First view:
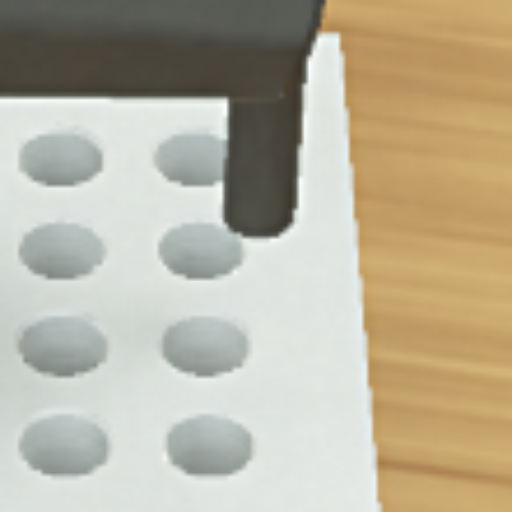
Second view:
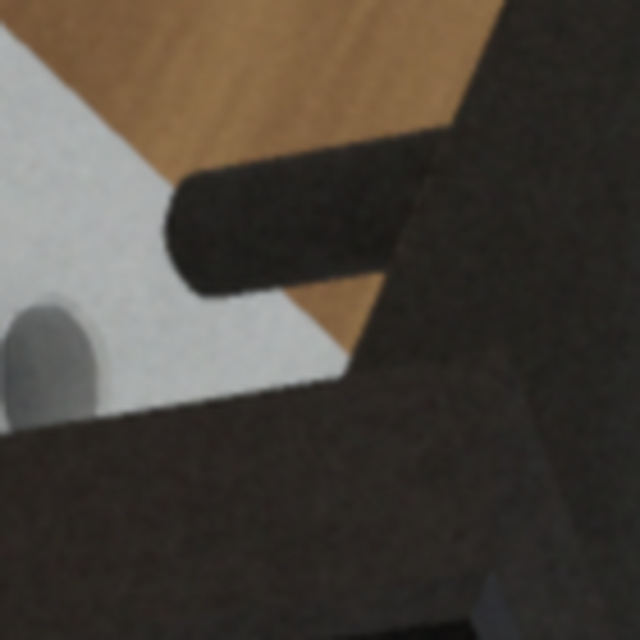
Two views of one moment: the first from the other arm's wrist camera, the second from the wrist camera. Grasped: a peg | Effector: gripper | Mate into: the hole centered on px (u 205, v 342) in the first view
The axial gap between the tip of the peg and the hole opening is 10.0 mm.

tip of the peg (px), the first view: (258, 222)
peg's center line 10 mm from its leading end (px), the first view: (264, 128)
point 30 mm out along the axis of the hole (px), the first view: (219, 60)
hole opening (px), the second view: (56, 378)
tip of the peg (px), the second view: (192, 237)
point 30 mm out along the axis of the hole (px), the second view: (561, 302)
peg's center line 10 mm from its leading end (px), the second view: (359, 208)
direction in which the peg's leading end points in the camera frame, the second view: [-0.87, 0.19, 0.46]
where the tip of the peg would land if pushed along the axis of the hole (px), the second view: (35, 265)
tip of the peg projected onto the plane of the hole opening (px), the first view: (252, 312)
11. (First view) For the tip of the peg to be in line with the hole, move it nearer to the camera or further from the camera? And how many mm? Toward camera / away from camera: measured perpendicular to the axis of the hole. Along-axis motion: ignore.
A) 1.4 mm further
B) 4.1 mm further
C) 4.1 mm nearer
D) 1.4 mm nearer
C
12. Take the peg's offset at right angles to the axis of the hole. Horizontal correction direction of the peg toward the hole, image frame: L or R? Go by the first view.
L
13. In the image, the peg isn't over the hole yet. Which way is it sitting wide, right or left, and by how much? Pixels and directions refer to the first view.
Right, 4.0 mm
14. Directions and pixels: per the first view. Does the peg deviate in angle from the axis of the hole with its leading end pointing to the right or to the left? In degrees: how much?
0 degrees
